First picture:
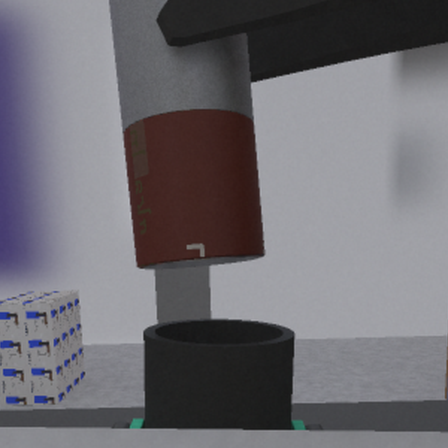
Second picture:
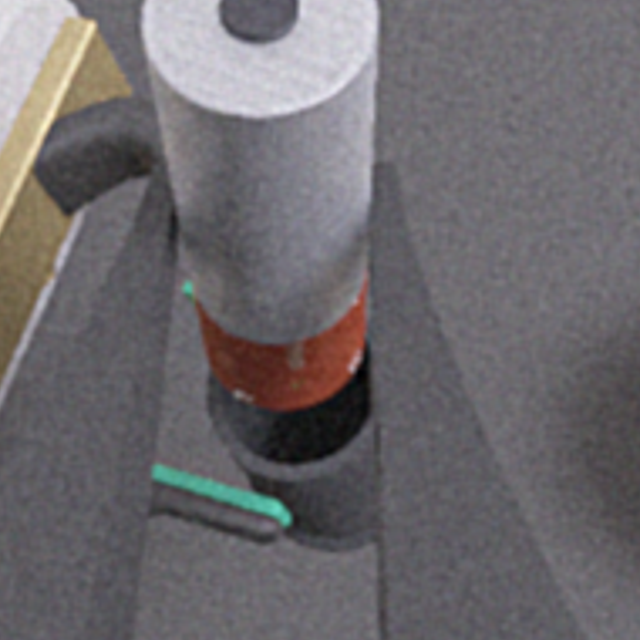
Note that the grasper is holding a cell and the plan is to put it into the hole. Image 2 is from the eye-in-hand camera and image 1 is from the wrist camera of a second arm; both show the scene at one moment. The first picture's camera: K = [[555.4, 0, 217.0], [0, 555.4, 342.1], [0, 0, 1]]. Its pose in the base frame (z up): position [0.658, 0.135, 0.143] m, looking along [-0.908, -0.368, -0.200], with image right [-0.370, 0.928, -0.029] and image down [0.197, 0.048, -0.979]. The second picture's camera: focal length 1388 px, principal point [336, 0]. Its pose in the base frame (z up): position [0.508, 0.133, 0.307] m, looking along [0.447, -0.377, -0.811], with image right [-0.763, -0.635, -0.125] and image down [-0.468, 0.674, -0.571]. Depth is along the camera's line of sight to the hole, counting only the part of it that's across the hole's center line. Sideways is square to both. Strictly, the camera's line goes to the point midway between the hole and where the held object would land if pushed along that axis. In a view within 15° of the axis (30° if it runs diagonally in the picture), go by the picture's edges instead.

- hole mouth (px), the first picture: [219, 331]
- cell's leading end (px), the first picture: [201, 263]
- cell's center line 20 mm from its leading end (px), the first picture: [189, 138]
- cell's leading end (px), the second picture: [283, 331]
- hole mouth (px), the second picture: [298, 383]
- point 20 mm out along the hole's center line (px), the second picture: [272, 333]
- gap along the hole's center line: 11 mm
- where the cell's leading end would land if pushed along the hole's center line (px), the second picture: [297, 359]
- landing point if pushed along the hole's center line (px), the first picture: [200, 332]
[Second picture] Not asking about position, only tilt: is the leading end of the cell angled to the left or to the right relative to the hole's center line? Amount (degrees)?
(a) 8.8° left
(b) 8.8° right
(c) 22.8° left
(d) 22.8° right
a
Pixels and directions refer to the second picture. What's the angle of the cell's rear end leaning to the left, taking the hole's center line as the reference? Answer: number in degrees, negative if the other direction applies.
-8.8
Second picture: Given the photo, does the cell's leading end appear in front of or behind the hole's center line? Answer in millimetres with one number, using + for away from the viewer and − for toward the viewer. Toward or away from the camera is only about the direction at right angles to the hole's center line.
3
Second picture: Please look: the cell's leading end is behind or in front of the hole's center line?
behind
